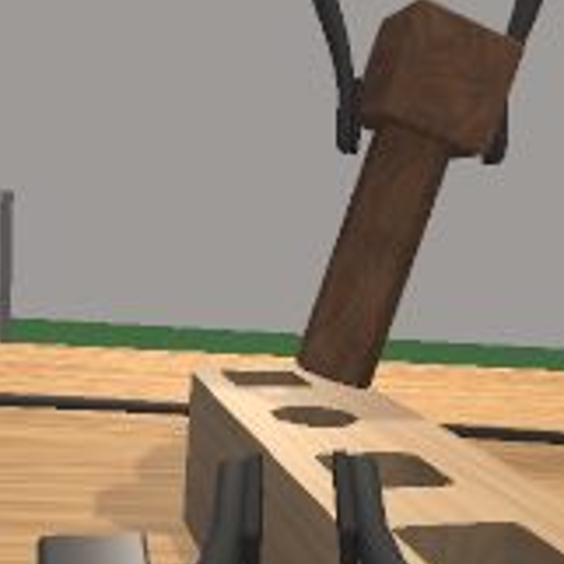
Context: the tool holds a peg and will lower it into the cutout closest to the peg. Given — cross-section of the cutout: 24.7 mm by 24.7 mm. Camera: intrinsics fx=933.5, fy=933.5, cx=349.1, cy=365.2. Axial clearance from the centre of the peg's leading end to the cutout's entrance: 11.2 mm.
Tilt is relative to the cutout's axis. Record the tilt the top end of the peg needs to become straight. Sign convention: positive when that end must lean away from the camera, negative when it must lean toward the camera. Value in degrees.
-6°
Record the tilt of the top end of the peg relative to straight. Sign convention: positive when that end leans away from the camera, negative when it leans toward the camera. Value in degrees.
6°
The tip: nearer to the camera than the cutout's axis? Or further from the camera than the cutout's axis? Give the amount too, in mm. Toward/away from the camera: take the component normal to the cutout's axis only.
Can't tell exactly from this view: probably between 3 mm nearer and 15 mm further. I'd look again from closer, or from another side.
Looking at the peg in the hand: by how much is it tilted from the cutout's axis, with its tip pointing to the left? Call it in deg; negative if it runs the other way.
14
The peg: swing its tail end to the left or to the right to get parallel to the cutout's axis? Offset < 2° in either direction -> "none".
left
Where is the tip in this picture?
(331, 377)
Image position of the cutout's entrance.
(314, 415)
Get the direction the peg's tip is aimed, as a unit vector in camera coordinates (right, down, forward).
[-0.33, 0.94, 0.07]
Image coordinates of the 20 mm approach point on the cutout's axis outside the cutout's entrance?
(319, 348)
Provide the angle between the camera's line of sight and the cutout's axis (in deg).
77°
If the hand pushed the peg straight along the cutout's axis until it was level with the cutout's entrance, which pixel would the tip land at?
(327, 414)
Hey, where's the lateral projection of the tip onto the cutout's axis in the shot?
(317, 378)
